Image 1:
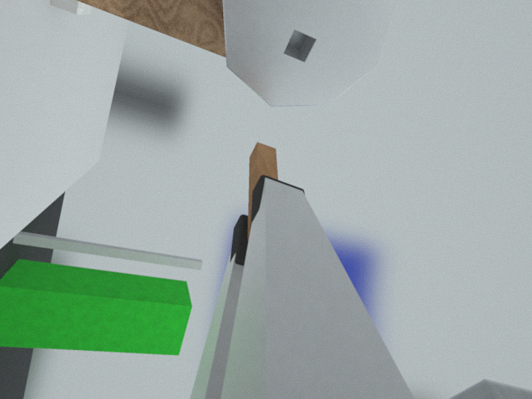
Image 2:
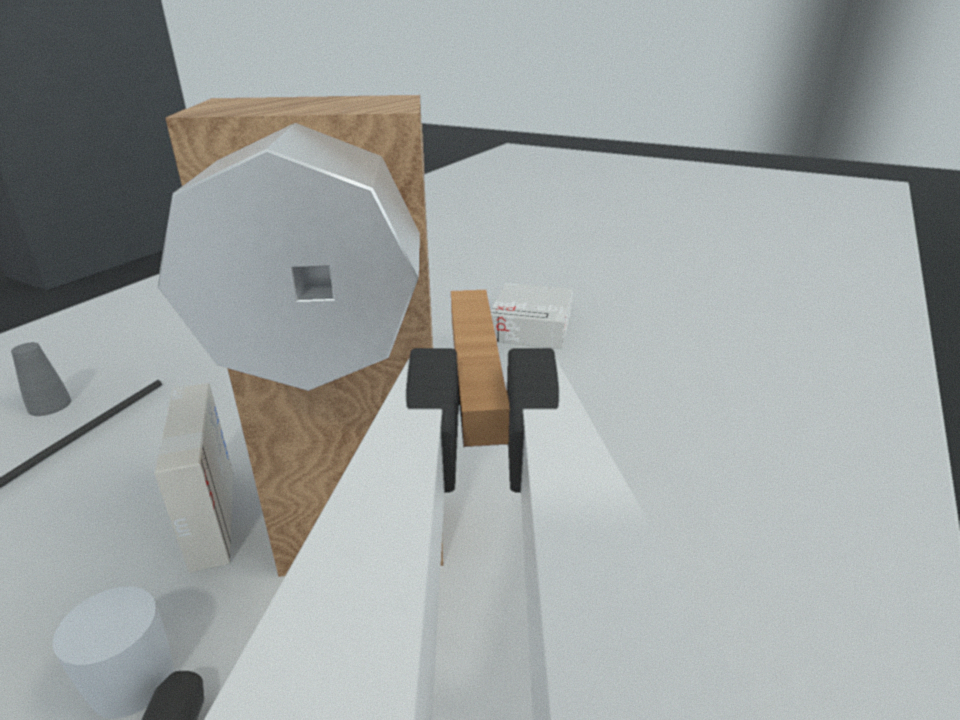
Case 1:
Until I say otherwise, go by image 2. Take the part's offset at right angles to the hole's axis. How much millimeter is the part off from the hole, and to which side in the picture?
38.0 mm to the right
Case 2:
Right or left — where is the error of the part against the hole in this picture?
Right
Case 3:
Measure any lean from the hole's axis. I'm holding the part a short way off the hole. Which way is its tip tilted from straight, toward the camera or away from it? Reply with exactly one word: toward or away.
toward
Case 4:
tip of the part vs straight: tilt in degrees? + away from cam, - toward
-5°
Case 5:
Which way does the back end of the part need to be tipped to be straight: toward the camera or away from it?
The back end needs to be tipped toward the camera.
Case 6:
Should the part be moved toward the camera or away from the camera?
away from the camera
